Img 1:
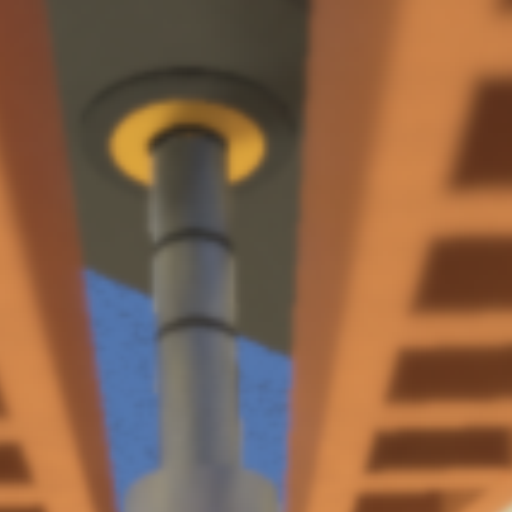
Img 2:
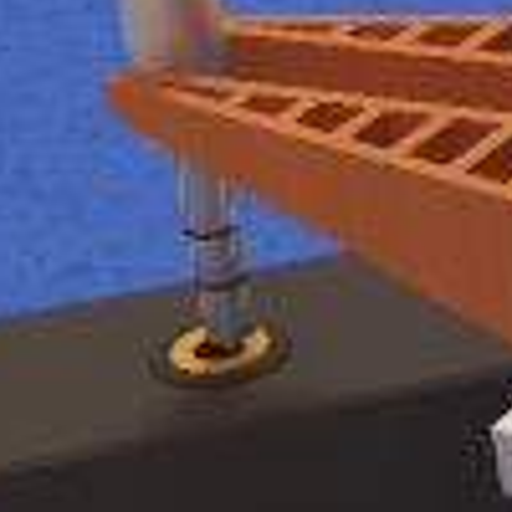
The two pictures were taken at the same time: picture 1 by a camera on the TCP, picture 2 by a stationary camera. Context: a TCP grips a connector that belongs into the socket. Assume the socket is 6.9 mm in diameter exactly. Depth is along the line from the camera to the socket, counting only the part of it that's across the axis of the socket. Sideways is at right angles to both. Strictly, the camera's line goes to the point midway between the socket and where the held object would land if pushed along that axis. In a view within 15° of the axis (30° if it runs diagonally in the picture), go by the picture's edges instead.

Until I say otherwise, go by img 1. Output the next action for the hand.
Swing the connector's back end 4 degrees to the far side, pivoting on its tip. Move the connector 2.7 mm to the far side. Then guide it straight in.

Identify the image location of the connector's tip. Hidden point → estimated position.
x=189, y=151

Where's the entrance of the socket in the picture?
x=187, y=147

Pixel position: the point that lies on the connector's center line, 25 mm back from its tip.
x=199, y=438

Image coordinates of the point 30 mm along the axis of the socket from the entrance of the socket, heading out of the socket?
x=195, y=495

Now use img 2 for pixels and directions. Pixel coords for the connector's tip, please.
x=231, y=338

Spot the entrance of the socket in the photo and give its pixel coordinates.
x=219, y=347

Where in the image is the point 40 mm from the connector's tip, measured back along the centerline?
x=179, y=60

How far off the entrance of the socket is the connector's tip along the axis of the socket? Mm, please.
2.1 mm

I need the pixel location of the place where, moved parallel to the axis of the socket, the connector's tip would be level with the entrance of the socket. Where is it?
x=234, y=352

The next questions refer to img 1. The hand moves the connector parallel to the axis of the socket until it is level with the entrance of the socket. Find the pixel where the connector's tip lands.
x=188, y=127
